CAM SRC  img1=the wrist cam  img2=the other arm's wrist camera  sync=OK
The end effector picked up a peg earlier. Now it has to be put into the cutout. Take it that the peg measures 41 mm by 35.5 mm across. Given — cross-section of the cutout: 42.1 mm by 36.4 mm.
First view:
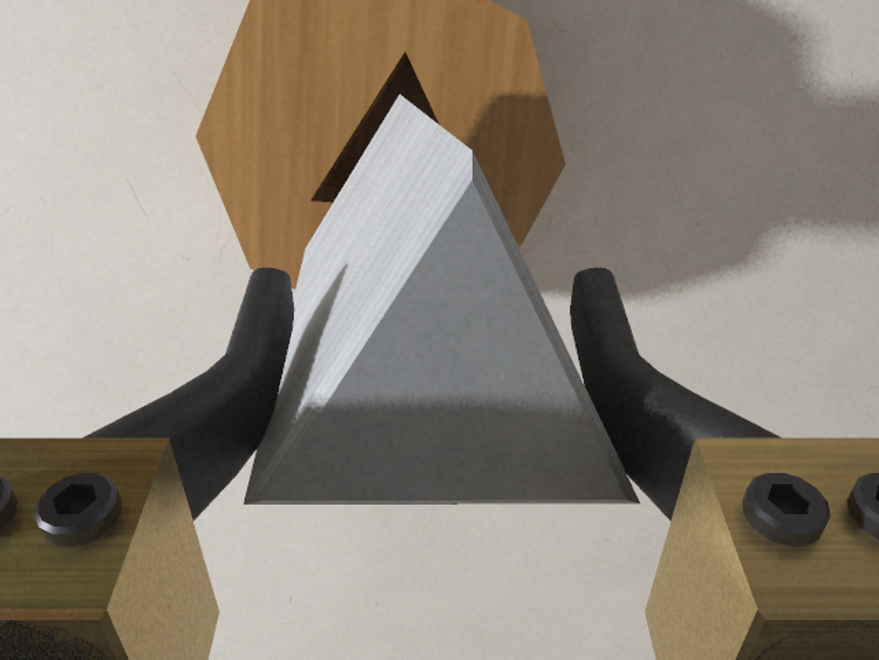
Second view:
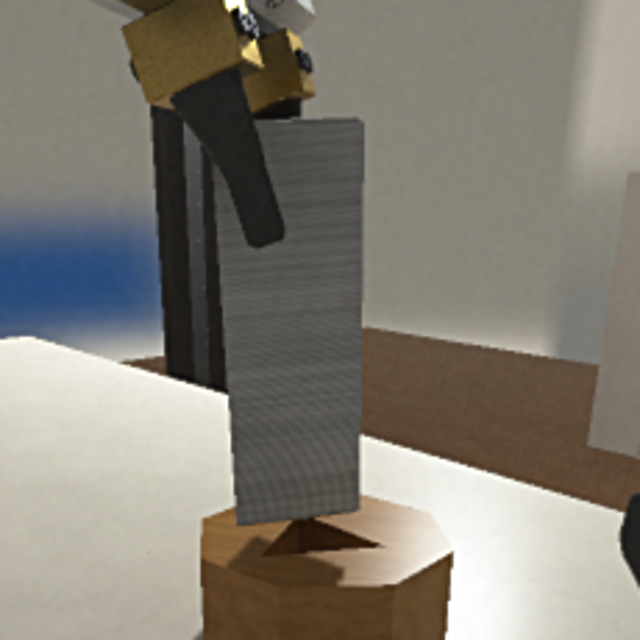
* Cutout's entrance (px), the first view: [398, 157]
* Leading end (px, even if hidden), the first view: [395, 199]
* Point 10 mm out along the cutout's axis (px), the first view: [397, 162]
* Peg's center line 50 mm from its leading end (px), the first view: [409, 248]
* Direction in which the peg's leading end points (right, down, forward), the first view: [-0.10, -0.33, 0.94]
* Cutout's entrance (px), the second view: [315, 537]
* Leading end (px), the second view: [290, 506]
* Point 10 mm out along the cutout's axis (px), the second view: [315, 509]
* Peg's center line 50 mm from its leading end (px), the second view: [286, 358]
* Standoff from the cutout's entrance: 10 mm
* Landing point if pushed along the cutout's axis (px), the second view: [290, 534]
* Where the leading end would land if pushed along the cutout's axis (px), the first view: [396, 193]
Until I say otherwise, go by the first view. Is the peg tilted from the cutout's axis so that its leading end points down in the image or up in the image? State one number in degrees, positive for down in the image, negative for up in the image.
-1
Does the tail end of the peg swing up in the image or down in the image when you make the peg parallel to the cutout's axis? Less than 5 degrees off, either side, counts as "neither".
neither
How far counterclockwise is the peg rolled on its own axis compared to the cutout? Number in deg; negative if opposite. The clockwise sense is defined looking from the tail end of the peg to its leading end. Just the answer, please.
+1
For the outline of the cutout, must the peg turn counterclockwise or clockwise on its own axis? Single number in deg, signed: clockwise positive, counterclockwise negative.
+1
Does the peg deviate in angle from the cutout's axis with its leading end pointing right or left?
Left
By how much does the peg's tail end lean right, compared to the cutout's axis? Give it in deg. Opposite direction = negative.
+5
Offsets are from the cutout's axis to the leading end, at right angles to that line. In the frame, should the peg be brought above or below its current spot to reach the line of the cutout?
Above
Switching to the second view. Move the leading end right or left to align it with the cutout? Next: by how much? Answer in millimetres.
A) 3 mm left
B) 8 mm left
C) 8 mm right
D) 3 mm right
C
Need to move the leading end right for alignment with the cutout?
Yes
